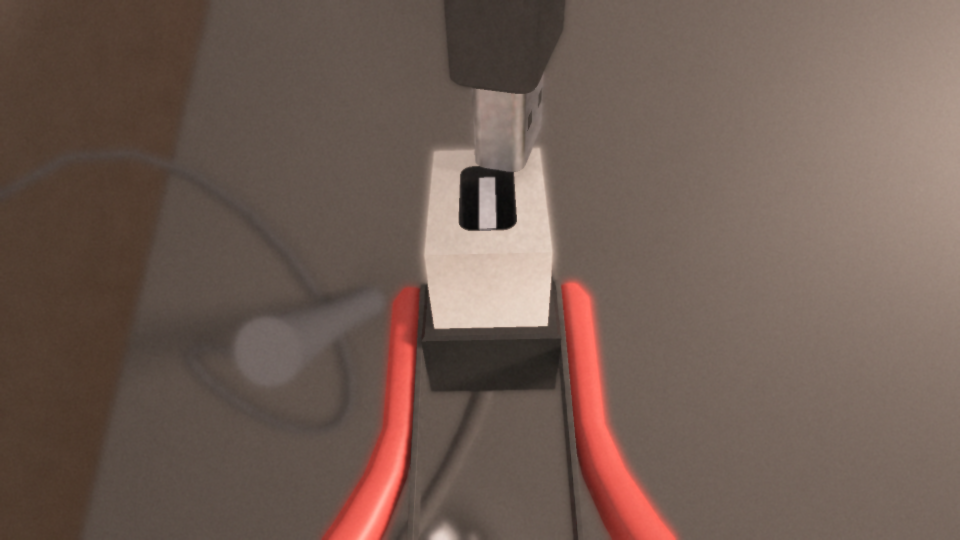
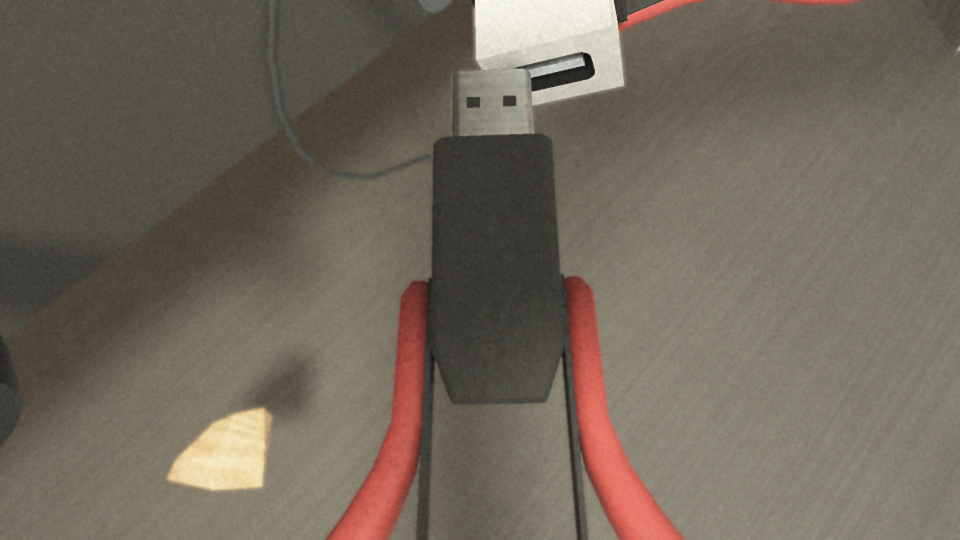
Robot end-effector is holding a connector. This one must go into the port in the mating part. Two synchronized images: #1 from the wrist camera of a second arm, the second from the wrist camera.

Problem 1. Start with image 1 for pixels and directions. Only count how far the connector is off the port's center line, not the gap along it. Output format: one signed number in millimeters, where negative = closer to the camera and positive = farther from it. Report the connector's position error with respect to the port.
8.4

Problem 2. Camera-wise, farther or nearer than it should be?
Farther

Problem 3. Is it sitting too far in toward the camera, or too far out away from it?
Too far out away from it

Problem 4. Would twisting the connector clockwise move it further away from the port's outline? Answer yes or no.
Yes

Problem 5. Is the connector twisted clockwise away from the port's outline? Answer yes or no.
Yes

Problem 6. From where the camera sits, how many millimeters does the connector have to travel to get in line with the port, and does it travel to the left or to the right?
2.7 mm, to the left
